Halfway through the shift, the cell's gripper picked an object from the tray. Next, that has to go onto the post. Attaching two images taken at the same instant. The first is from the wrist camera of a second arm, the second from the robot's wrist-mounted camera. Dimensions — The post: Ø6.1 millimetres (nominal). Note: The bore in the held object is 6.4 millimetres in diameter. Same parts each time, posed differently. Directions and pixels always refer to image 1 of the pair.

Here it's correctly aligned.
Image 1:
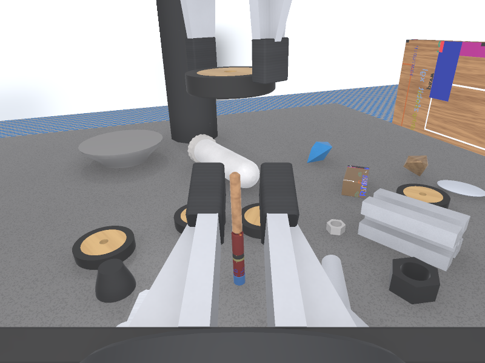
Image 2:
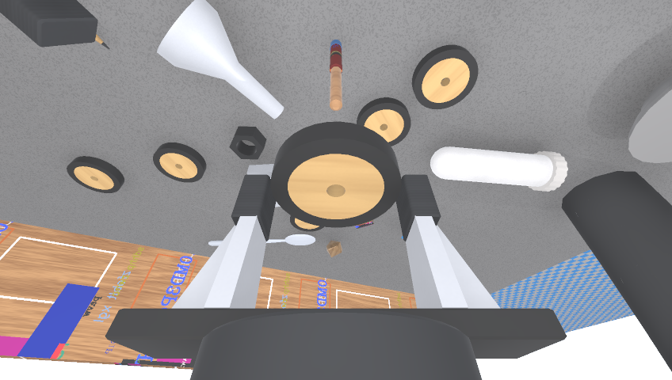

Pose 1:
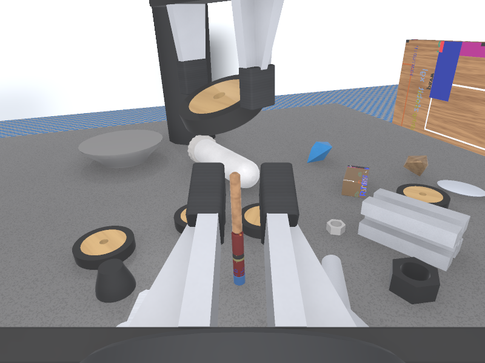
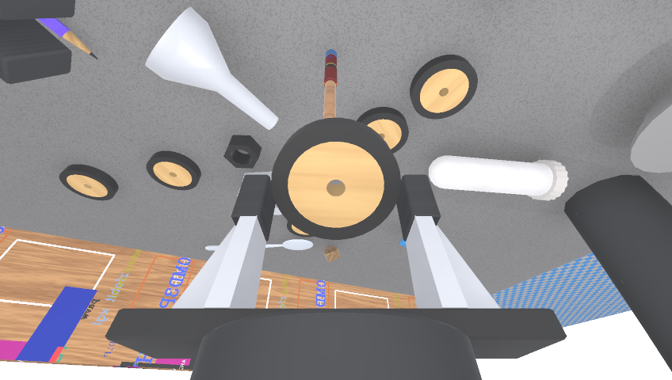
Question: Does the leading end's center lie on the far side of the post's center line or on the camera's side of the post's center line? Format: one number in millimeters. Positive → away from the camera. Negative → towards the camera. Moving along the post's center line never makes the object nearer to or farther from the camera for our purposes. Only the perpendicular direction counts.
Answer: 1.2

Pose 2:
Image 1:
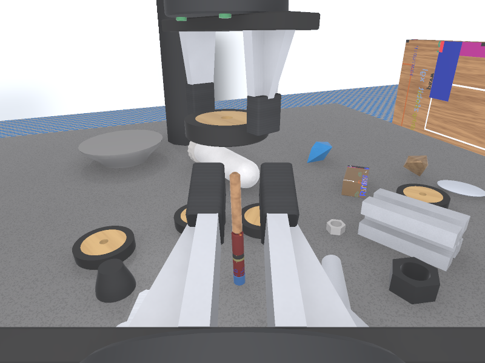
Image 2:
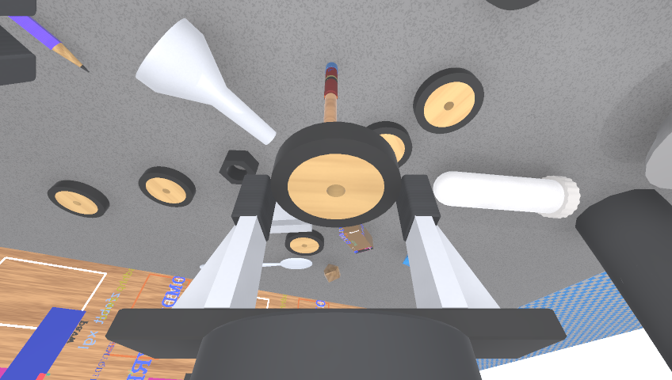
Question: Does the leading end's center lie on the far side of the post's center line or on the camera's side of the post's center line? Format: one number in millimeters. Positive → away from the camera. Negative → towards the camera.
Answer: 1.1

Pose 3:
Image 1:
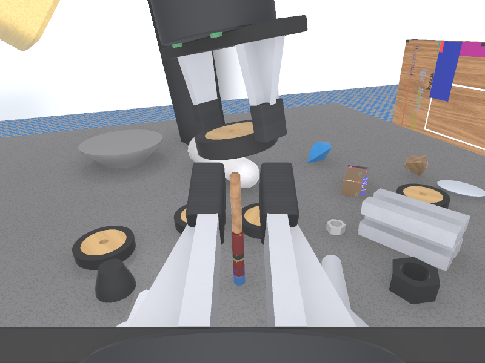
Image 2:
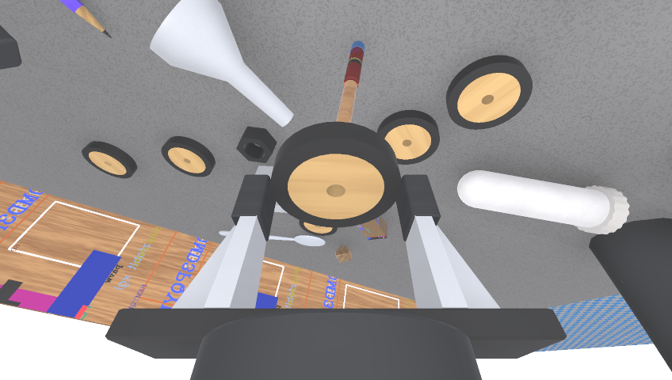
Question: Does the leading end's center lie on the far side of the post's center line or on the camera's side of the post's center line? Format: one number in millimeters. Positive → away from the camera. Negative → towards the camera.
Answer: 2.2

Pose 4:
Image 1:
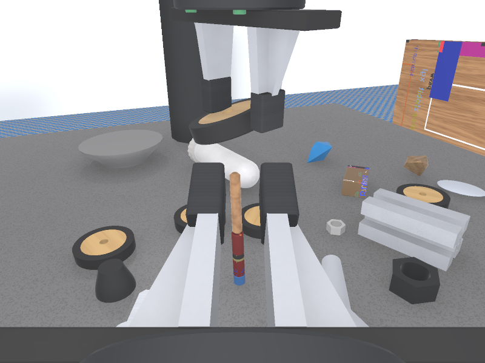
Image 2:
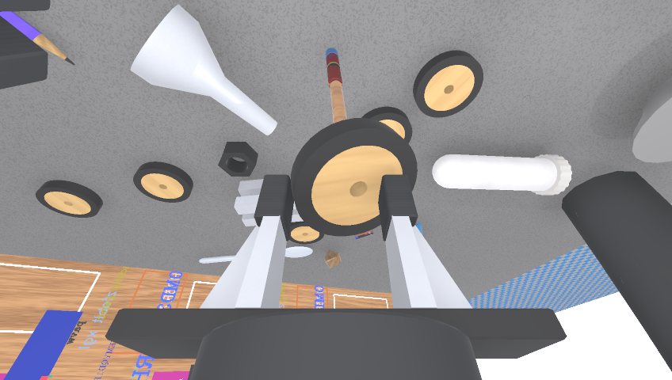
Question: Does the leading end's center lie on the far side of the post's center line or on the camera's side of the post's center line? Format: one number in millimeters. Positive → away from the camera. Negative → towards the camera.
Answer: 2.0
